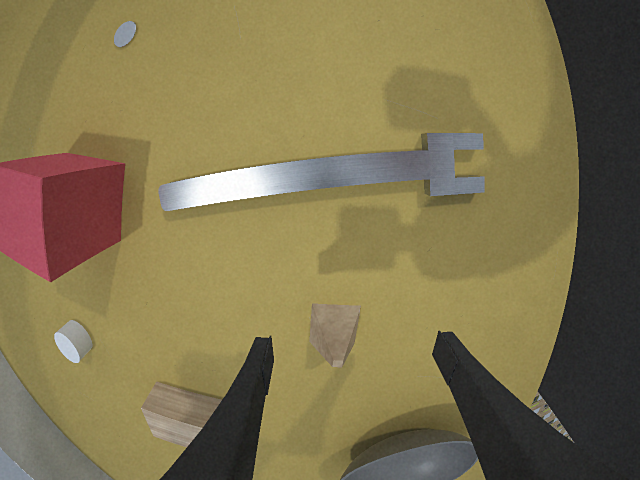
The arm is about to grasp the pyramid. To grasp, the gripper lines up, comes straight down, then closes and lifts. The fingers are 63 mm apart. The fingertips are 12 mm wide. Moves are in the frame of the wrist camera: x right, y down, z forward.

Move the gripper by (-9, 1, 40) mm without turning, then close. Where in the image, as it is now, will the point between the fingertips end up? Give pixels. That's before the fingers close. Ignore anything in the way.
(329, 320)

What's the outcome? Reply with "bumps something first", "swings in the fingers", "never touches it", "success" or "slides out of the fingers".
never touches it
